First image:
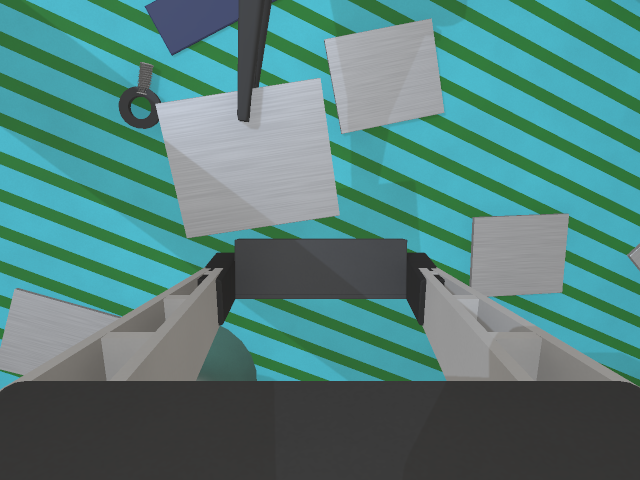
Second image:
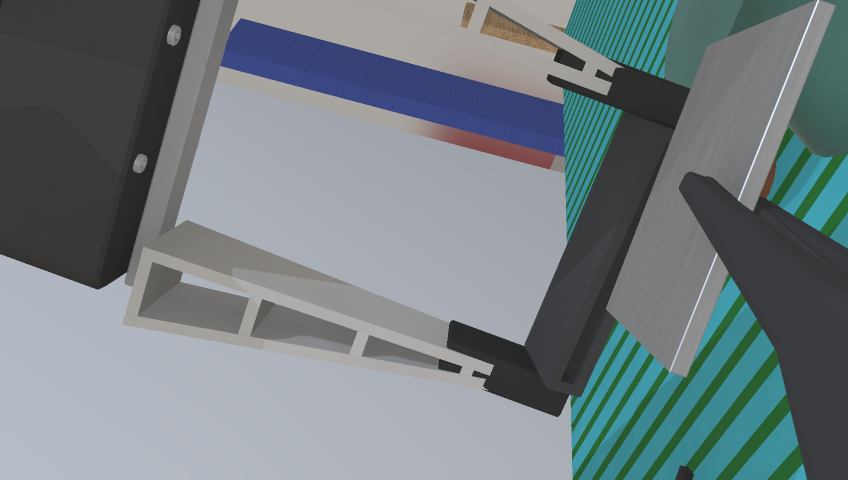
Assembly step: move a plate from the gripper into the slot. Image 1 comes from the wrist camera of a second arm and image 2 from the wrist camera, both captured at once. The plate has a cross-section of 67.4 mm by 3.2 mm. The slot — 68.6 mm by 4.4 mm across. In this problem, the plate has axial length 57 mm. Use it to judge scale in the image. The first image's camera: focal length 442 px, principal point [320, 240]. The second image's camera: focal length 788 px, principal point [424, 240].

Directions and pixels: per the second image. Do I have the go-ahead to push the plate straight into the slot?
No. Swing the plate's rear end 8° right and 12° down in the image, pivoting on its leading end. Shift the plate 6.7 mm left and 24.3 mm down in the image. Then guide it straight in.
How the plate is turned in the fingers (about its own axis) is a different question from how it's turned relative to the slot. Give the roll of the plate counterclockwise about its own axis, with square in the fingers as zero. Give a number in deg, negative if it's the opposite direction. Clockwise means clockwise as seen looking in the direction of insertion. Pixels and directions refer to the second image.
0
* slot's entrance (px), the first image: [320, 239]
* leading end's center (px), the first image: [263, 226]
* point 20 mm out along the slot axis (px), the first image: [320, 194]
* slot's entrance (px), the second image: [618, 269]
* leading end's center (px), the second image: [661, 182]
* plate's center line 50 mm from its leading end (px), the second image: [736, 191]
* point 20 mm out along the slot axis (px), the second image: [648, 298]
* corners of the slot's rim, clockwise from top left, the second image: [666, 141], [682, 147], [574, 385], [560, 381]
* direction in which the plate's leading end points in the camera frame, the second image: [0.03, -0.11, 0.99]
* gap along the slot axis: 5.8 mm
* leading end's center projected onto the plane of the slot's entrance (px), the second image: [652, 176]
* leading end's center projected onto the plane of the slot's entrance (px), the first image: [263, 239]
